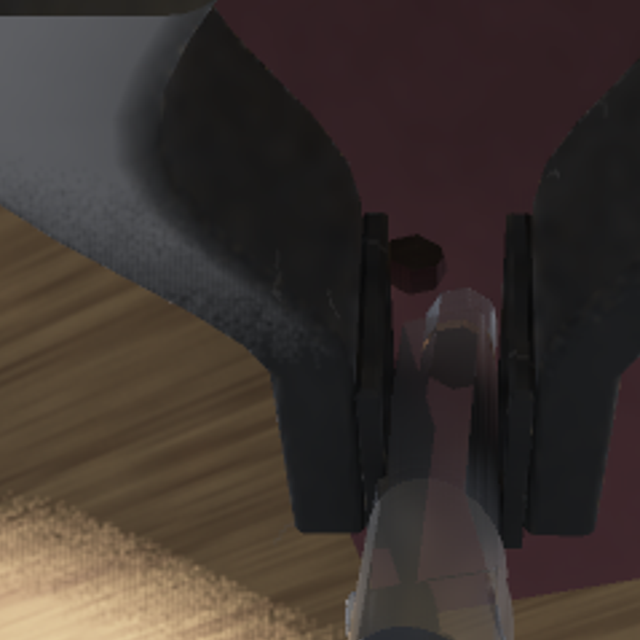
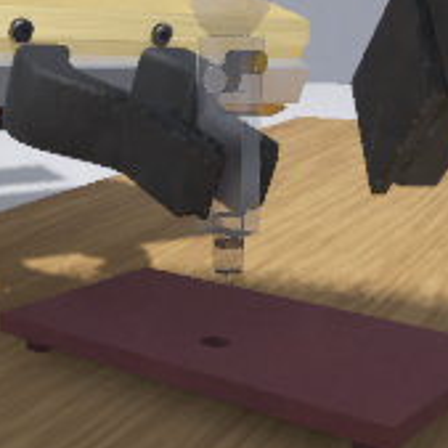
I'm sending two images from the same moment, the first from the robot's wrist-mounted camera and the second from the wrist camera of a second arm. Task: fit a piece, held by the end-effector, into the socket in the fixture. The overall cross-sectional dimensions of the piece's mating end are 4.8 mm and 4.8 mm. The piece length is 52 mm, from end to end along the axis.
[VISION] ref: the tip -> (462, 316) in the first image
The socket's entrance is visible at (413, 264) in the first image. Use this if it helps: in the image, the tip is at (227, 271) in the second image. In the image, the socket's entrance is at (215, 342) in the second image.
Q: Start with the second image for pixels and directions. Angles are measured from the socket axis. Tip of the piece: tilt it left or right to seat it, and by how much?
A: Left by 2°

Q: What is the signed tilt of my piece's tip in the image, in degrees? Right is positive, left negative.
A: 2°

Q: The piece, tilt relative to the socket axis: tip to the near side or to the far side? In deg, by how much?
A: 1° to the near side

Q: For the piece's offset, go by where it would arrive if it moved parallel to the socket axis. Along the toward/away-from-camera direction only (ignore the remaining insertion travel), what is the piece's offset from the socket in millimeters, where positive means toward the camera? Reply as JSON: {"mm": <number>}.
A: {"mm": -5}

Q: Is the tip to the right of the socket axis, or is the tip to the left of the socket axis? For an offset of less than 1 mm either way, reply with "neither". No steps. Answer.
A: Right

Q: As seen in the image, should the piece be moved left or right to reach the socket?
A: Left

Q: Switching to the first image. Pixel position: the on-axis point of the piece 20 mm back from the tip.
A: (445, 482)

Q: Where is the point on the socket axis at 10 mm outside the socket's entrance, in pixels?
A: (404, 335)

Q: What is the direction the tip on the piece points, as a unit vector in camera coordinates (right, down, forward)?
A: [0.07, -0.66, 0.75]

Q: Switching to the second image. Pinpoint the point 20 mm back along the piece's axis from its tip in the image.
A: (228, 156)

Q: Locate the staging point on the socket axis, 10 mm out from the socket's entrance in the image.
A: (218, 285)

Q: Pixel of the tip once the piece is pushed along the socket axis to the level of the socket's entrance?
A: (224, 333)

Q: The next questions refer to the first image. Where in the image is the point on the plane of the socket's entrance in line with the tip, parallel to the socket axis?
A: (468, 237)
